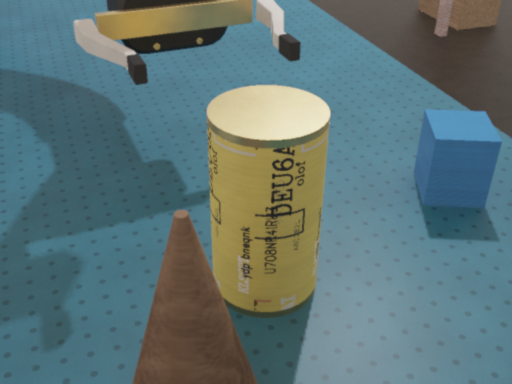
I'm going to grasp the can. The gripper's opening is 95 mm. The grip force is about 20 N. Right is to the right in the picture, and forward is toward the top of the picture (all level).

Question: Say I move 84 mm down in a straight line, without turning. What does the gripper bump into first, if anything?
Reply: Nothing
